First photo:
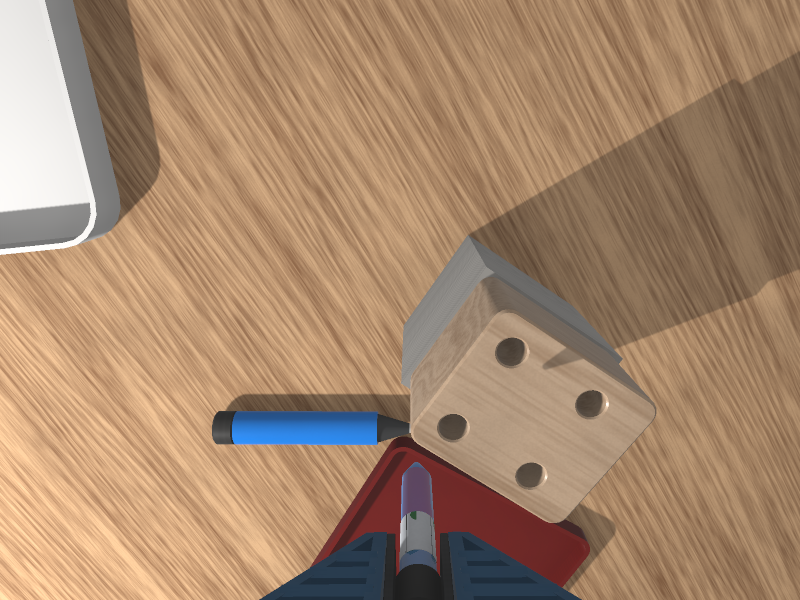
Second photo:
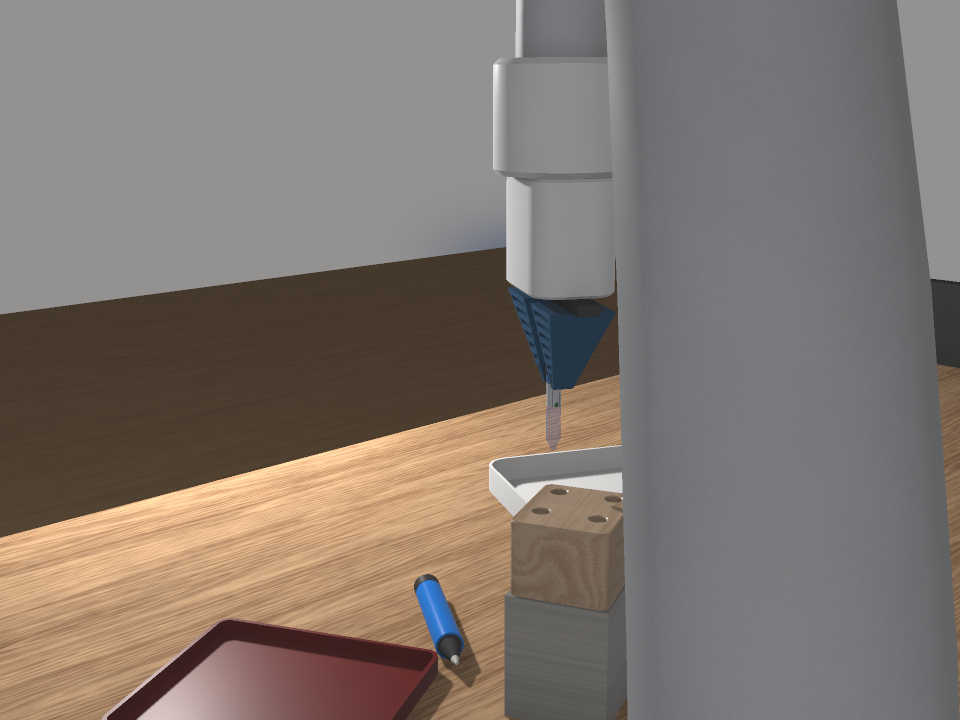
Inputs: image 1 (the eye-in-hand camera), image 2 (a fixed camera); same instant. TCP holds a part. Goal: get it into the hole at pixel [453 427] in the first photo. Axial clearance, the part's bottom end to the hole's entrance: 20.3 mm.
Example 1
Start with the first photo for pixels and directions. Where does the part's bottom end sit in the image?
(416, 465)

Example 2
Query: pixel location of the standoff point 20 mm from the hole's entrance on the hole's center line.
(458, 462)

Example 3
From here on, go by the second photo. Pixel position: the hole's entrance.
(559, 491)

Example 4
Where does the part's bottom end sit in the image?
(553, 450)

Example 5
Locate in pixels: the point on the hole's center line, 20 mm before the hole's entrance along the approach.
(559, 457)

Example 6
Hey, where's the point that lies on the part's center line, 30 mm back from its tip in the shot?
(553, 398)

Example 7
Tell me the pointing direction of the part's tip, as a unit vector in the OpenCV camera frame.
[0.00, 0.97, 0.24]

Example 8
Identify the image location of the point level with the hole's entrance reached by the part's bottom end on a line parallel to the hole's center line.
(552, 484)

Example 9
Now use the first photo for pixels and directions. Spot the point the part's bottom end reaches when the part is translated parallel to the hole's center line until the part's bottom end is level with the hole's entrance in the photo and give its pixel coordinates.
(415, 429)
